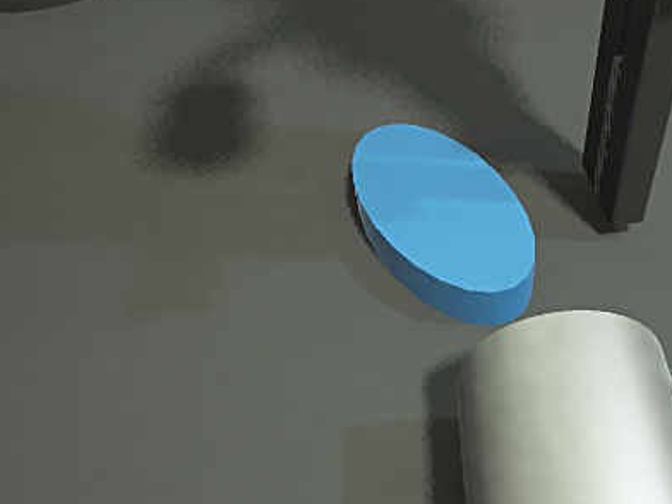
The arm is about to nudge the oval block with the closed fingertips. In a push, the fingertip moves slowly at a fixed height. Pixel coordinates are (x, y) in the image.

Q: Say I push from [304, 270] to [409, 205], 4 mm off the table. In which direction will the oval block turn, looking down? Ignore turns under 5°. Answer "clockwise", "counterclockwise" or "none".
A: clockwise
